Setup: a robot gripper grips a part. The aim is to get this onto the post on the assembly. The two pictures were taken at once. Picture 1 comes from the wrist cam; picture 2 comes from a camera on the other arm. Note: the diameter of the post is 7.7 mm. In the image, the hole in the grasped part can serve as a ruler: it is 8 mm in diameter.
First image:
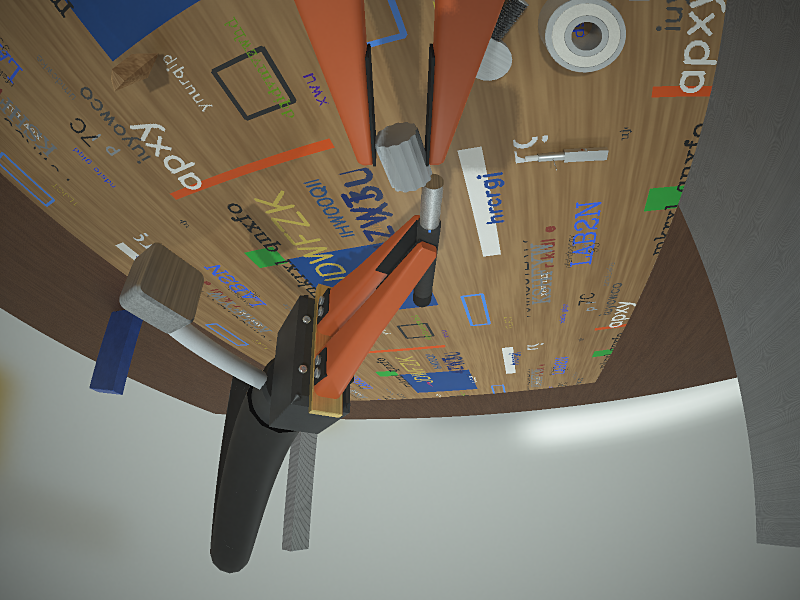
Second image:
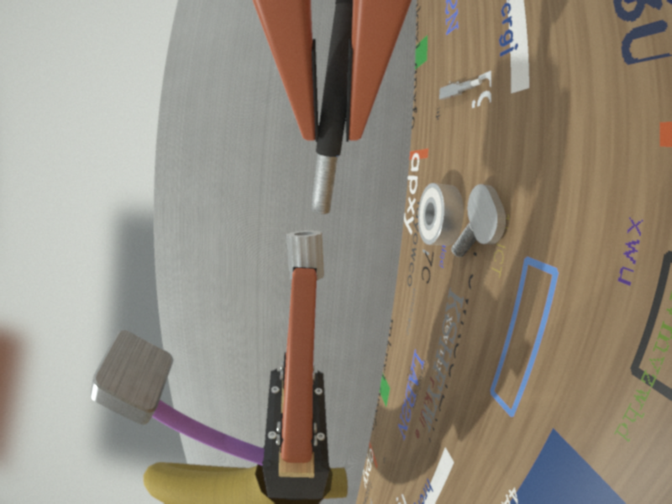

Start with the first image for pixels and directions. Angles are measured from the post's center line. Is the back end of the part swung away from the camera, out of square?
Yes
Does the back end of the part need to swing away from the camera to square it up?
No
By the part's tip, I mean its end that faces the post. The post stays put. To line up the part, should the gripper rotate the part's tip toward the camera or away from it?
Rotate the tip 8° away from the camera.
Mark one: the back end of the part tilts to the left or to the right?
left
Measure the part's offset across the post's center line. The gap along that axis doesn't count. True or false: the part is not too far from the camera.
True
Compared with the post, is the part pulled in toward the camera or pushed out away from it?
Pulled in
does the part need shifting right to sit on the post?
yes
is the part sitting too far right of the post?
no
